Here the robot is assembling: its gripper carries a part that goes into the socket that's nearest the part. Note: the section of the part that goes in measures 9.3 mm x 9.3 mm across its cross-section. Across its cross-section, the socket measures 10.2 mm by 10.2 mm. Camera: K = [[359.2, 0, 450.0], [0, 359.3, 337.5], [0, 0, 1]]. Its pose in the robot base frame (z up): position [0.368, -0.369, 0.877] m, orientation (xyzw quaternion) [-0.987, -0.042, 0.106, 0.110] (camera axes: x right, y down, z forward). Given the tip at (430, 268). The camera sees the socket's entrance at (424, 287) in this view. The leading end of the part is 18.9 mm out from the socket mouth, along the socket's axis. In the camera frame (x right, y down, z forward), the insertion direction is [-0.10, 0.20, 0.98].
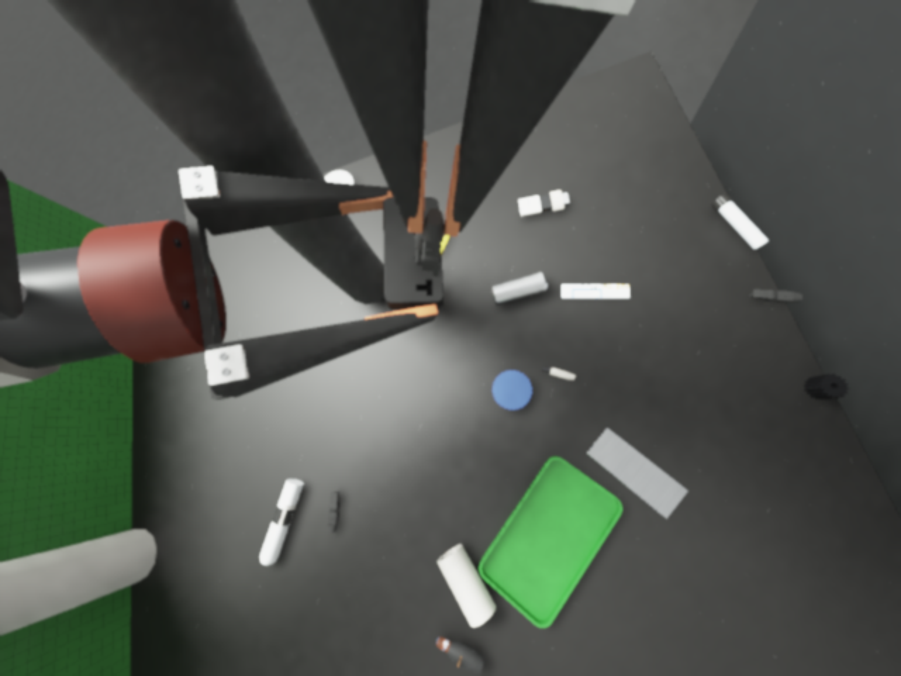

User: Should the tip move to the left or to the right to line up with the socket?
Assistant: Left
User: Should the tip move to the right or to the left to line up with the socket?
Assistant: Left
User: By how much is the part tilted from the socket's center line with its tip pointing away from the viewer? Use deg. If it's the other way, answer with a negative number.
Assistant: -6
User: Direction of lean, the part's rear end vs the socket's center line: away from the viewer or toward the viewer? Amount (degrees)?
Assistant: Away, 6°
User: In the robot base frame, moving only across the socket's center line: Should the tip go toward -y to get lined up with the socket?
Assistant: Yes
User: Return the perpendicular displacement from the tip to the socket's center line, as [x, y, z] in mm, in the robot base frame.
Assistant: [-2.3, -4.8, 0.7]
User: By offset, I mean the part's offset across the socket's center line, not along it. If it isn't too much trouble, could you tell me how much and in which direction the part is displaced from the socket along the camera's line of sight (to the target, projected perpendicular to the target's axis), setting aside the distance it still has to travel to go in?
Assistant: 4.7 mm away from the camera
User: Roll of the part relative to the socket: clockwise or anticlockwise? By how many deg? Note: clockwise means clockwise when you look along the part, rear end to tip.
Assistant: Clockwise, 8°
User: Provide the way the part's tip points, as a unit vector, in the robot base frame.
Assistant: [-0.28, -0.10, -0.96]
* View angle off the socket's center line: 20°
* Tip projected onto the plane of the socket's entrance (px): (429, 280)
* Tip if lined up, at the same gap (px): (425, 276)
